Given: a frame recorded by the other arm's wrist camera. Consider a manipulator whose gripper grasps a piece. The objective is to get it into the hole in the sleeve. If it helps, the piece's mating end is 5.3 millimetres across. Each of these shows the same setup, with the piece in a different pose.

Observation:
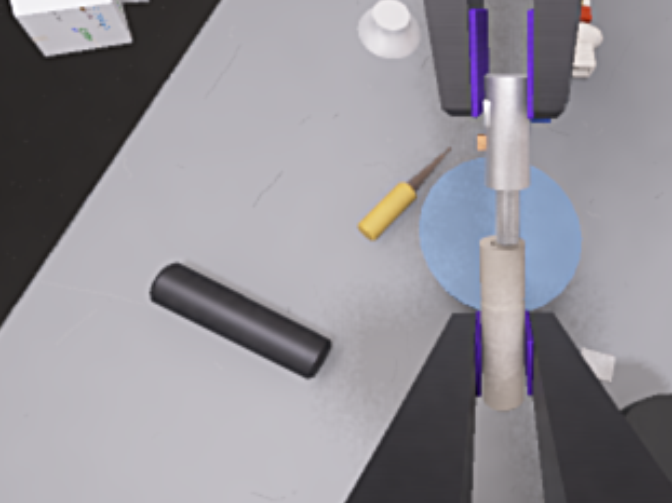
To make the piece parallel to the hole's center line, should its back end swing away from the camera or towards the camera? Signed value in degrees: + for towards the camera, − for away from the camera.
2
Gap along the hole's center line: 3.1 mm

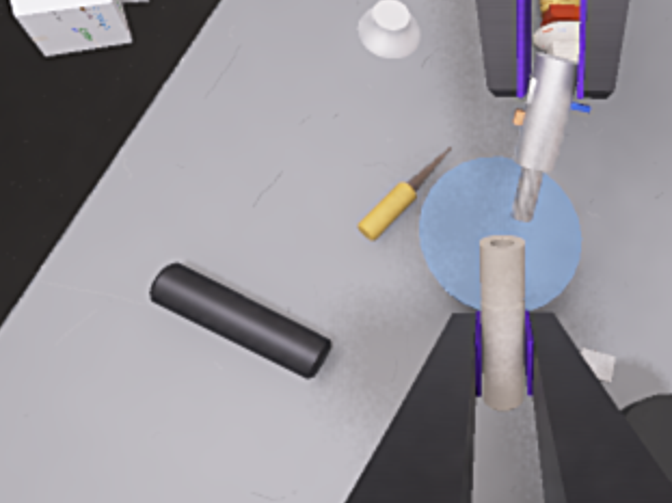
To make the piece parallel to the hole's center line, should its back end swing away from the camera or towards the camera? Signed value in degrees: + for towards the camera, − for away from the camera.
-2
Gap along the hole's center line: 7.2 mm

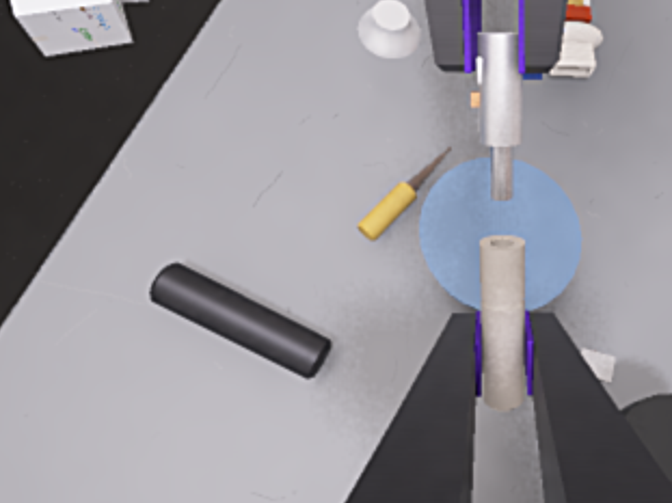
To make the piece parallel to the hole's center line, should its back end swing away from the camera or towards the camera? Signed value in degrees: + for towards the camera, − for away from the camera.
0
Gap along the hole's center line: 11.3 mm

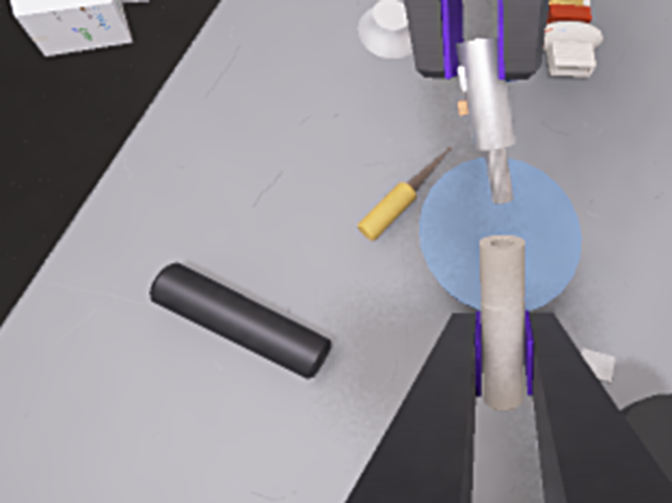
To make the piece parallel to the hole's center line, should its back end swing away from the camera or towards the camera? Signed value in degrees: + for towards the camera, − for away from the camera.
4
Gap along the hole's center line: 10.0 mm

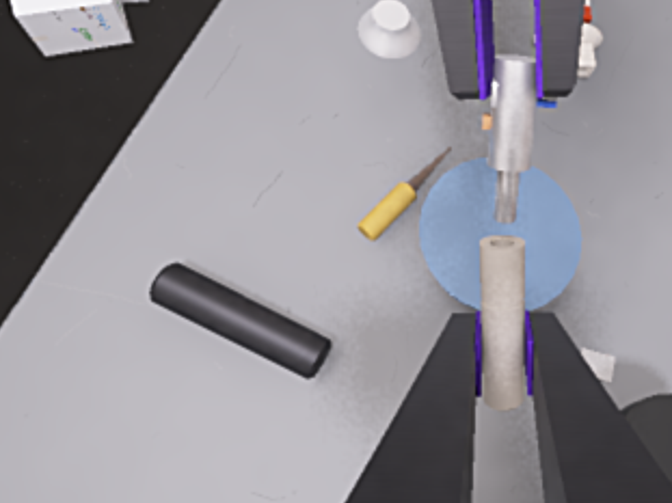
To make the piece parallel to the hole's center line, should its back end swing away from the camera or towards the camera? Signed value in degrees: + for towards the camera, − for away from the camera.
-3
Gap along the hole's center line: 6.5 mm

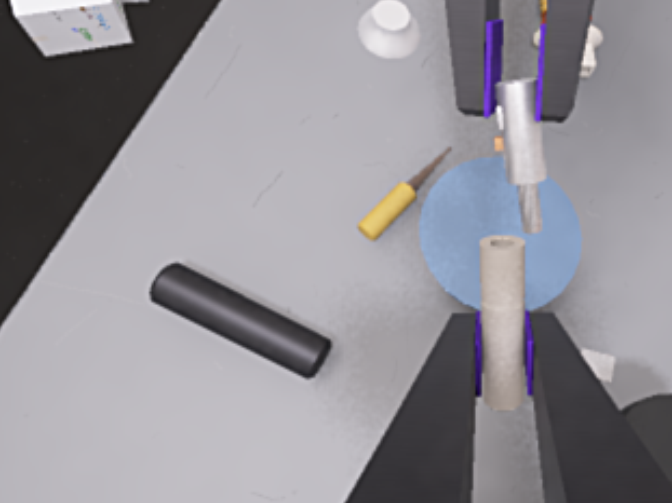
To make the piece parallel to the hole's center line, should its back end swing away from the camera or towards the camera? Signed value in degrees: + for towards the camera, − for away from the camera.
2
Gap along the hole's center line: 0.5 mm

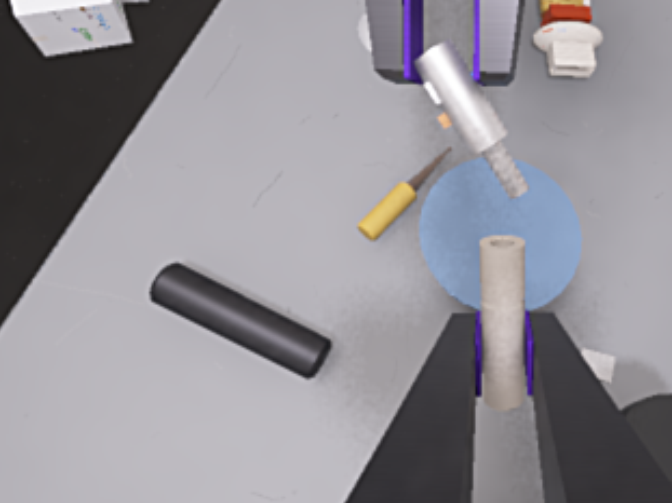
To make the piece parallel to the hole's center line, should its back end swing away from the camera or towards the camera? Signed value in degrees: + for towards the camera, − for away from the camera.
4
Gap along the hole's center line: 13.0 mm

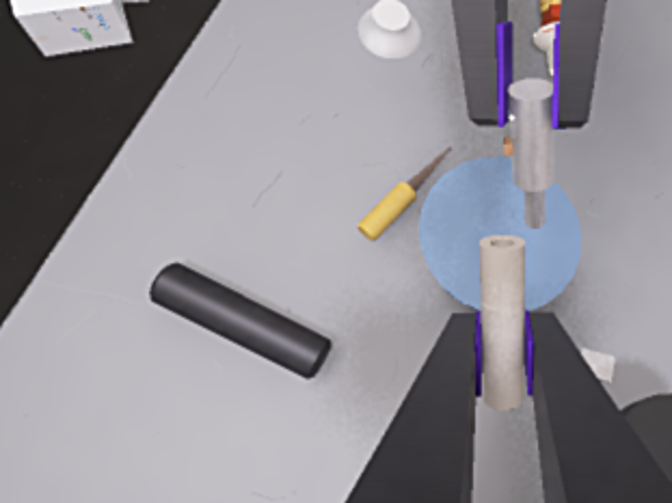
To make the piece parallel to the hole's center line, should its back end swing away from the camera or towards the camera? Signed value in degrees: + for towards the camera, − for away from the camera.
-20
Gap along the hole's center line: 2.3 mm
